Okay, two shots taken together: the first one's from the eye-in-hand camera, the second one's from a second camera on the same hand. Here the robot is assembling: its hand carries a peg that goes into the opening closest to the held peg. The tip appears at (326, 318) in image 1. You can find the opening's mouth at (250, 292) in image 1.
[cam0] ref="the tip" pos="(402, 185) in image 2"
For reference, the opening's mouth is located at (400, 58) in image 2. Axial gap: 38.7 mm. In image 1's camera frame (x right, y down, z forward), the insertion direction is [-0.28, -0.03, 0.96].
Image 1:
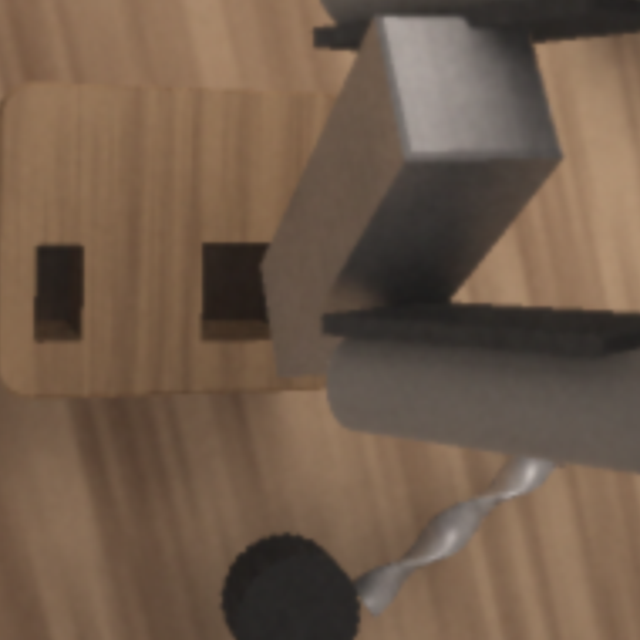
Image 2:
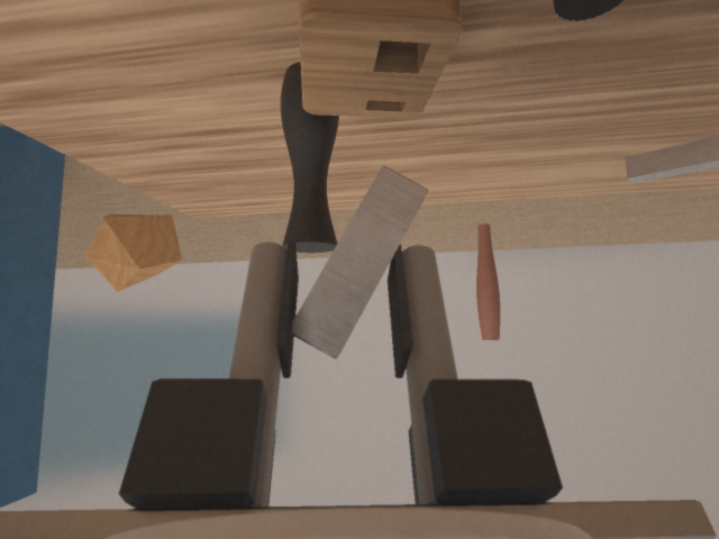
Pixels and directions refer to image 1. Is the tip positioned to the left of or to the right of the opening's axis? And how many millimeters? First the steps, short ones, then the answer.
Tip at (326, 318), opening at (250, 292)
Gap along the axis ≈ 38.7 mm
Pushed straight in, it lands at (252, 285)
Its miss has a component of 2.7 px right
Scale that way ≈ 6.84 px/mm
Offset = 2.7 / 6.84 = 0.4 mm
Final answer: 0.4 mm right
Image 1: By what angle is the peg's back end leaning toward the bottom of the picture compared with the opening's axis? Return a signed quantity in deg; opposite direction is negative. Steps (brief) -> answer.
Tip at (326, 318)
30 mm back along its center line: (402, 195)
If it were straight, that would be at (415, 358)
The difference has a component of 159.2 px toward the top of the picture
At about 10.68 px/mm, that's 159.2 / 10.68 = 14.9 mm
Its back end leans asin(14.9 / 30) = 30° that way, so its tip points toward the bottom of the picture
Final answer: -30
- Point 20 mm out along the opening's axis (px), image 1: (284, 308)
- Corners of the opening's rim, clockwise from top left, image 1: (202, 242), (298, 243), (297, 340), (200, 342)
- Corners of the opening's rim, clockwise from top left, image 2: (380, 40), (430, 43), (418, 73), (373, 71)
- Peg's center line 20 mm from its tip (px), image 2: (367, 247)
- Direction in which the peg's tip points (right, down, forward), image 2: [0.48, -0.86, 0.17]
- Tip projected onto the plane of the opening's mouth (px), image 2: (397, 57)
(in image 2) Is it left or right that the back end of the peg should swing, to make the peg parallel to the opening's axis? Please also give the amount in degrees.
29° right
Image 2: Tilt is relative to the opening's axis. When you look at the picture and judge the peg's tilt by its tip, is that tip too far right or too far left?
The tip is too far right.
